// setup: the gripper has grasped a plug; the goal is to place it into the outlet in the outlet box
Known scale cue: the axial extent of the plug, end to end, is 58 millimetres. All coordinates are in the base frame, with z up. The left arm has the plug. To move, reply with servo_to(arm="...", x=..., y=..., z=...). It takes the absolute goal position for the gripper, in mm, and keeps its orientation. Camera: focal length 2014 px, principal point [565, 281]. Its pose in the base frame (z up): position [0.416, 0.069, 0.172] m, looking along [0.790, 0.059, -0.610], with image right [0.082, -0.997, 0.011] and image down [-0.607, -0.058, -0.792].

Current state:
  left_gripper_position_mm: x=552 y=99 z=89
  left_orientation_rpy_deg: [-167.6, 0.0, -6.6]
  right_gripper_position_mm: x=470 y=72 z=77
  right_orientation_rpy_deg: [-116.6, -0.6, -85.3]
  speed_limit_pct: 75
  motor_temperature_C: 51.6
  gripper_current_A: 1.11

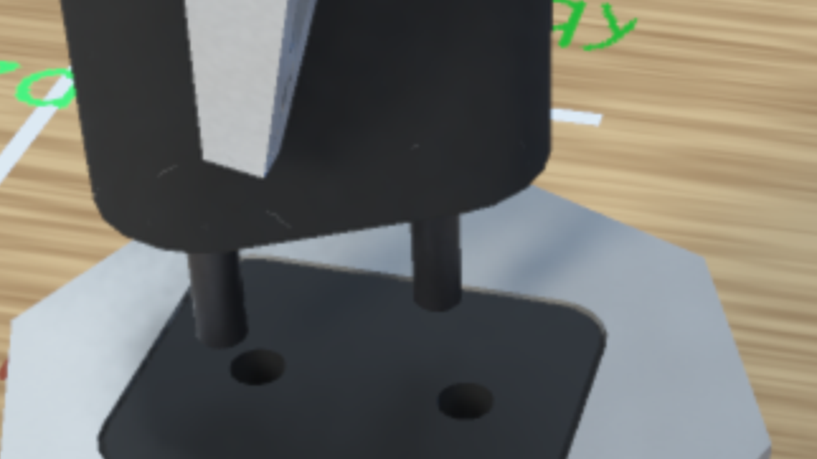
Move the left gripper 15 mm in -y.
servo_to(arm="left", x=552, y=84, z=89)

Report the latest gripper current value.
1.11 A
